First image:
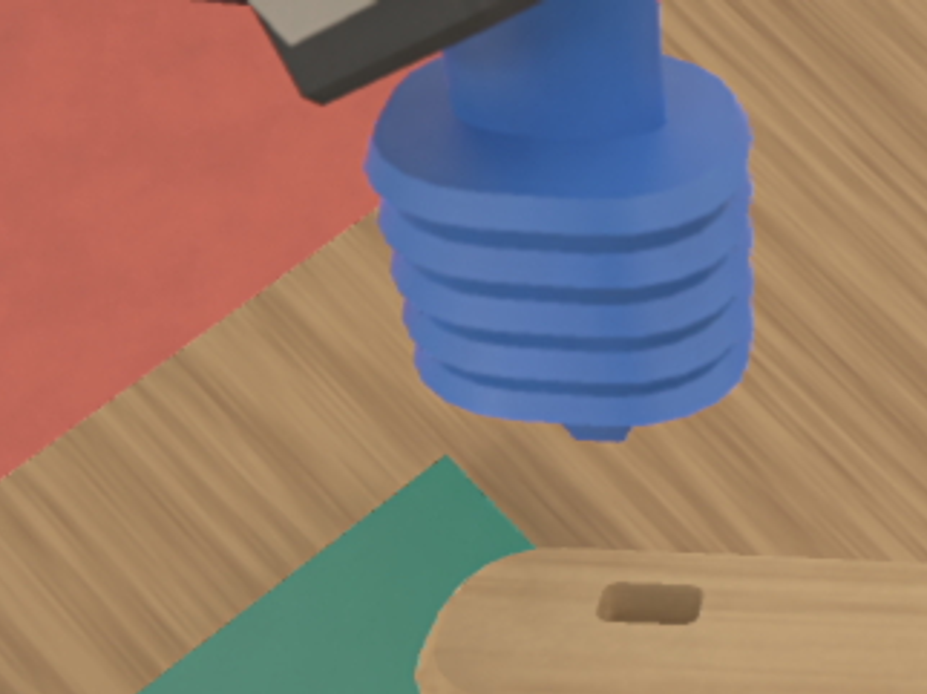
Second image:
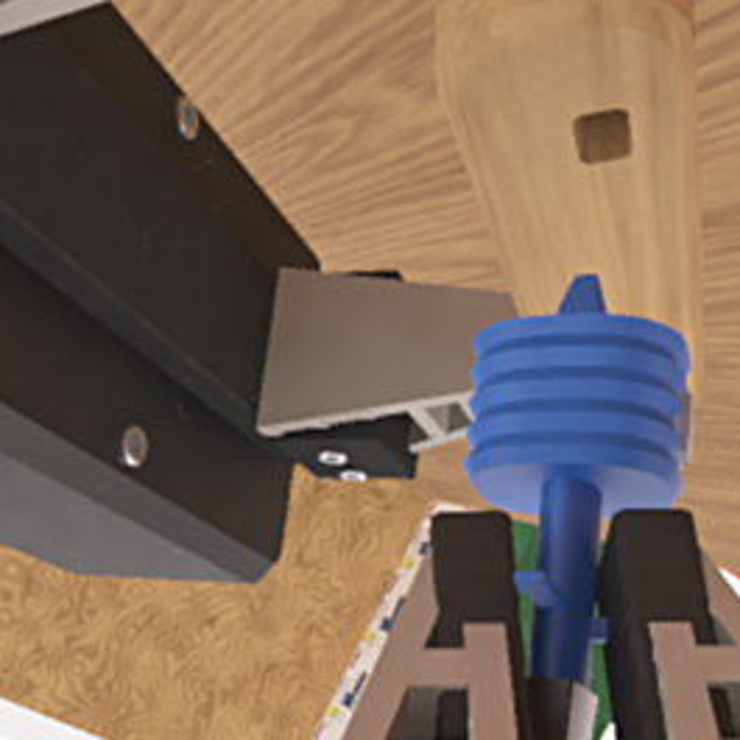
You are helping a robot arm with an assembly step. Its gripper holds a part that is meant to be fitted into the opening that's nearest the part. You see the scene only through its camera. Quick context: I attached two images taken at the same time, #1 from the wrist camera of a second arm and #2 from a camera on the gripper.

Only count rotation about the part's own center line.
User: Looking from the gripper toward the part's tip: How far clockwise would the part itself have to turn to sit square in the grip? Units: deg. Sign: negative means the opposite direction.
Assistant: 18.2

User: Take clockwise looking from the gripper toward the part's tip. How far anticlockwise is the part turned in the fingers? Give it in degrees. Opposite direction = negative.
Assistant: 18.2

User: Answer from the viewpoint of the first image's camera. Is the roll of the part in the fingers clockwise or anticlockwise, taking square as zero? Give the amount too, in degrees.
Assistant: 18.2° anticlockwise

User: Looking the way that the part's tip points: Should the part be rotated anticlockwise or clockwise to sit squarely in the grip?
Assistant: clockwise

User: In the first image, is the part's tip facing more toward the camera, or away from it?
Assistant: away
